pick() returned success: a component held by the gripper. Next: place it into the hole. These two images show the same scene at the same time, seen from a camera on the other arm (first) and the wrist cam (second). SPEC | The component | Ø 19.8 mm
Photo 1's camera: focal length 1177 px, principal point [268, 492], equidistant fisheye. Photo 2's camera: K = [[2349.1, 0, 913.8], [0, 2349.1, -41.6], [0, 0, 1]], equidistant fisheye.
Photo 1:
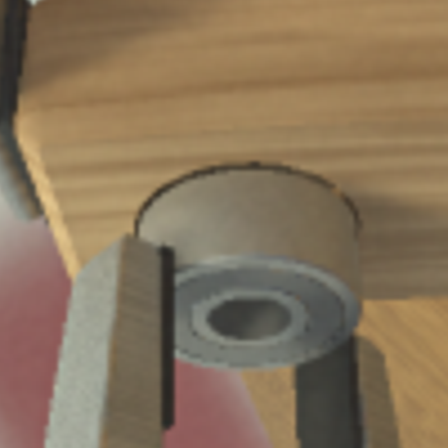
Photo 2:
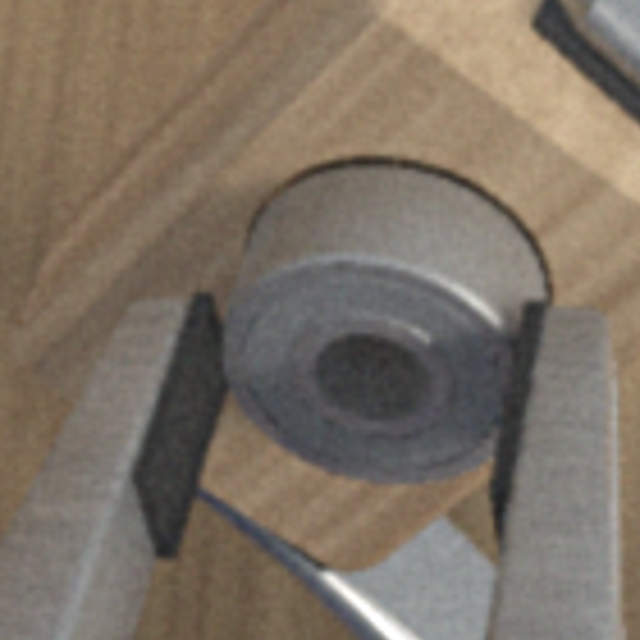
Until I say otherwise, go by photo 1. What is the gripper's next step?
It's lined up and straight, so slide it straight in.
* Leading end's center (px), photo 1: [247, 236]
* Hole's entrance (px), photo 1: [247, 231]
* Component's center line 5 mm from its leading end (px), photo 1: [248, 282]
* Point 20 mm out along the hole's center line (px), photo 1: [252, 430]
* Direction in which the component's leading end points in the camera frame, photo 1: [-0.03, -0.93, 0.37]
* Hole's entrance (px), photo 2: [396, 279]
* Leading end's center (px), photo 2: [395, 284]
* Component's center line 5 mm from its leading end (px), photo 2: [382, 336]
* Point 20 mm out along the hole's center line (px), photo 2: [340, 502]
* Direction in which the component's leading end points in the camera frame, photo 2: [0.00, -0.55, 0.84]
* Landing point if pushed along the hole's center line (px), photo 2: [396, 279]
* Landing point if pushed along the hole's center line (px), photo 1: [247, 231]
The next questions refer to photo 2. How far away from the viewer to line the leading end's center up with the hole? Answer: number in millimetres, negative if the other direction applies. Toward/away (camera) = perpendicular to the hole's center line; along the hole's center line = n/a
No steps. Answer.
0.0
